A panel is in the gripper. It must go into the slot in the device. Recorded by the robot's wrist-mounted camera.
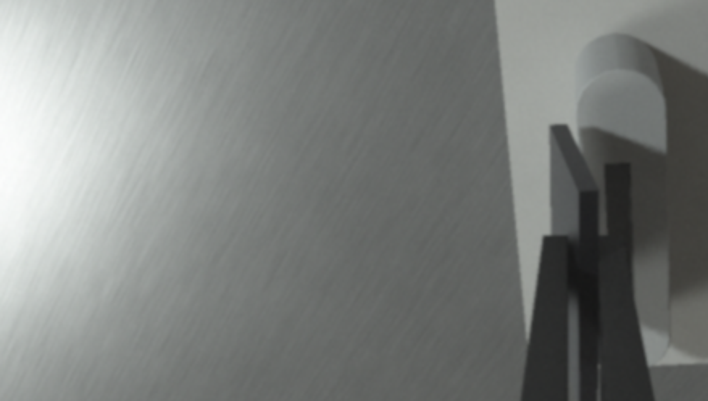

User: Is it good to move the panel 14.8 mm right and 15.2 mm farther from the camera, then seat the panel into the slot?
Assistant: Not yet. Swing the panel's rear end 8.8 deg left and 4.6 deg farther from the camera, pivoting on its leading end. Turn it 3.5 deg counterclockwise, as seen from its rear end. Then make that move, and slide it straight in.
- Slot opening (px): (620, 253)
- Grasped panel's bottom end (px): (558, 220)
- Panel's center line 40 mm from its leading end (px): (586, 299)
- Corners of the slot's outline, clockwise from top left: (603, 163), (630, 162), (636, 336), (612, 337)
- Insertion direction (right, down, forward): [0.00, -0.44, 0.90]
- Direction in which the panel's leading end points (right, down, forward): [-0.15, -0.36, 0.92]
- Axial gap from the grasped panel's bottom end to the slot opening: 9.1 mm
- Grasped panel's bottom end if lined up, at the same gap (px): (622, 272)
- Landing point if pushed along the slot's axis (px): (559, 203)
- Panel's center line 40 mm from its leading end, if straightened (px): (557, 315)
